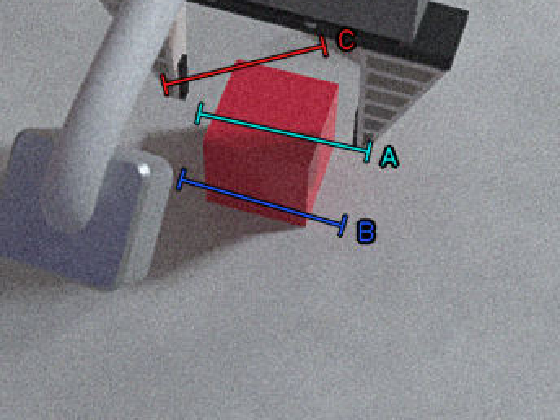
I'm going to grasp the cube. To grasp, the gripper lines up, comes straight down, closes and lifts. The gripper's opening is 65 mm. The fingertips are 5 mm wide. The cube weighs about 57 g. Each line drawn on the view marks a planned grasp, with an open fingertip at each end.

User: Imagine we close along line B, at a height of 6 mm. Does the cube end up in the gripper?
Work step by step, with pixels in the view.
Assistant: Open fingertips: (181, 179) and (342, 225)
Way in: clear.
The fingers overlap it by 34 mm from their tips.
Width at the pads: 39 mm
Once gripped, the pads press on it head-on.
Weight: about 57 g
Center of mass: (271, 143), 19 mm horizontally from the middle of where it's gripped
The pads can hold that.
Answer: Yes
